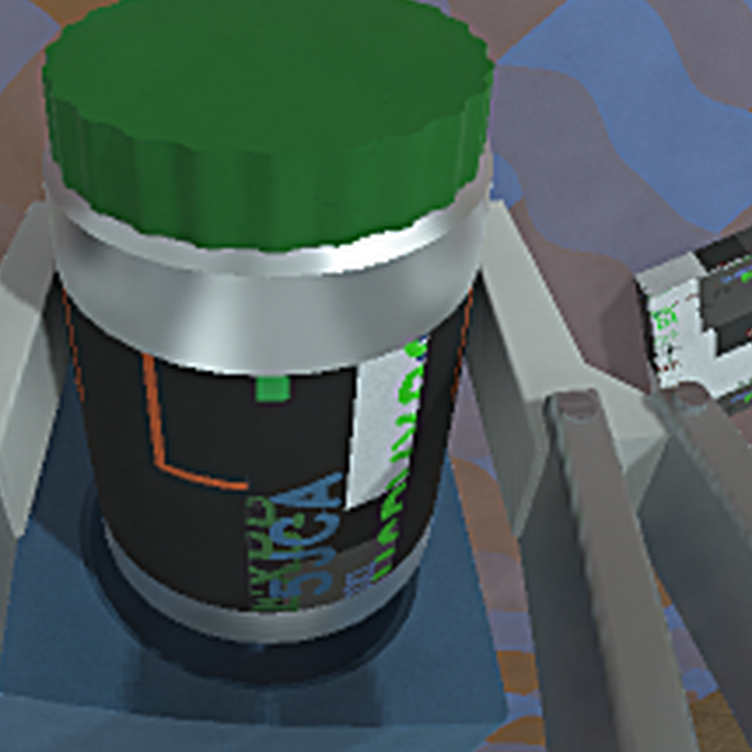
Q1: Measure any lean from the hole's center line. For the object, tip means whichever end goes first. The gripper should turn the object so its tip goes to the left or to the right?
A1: So the tip goes to the left.
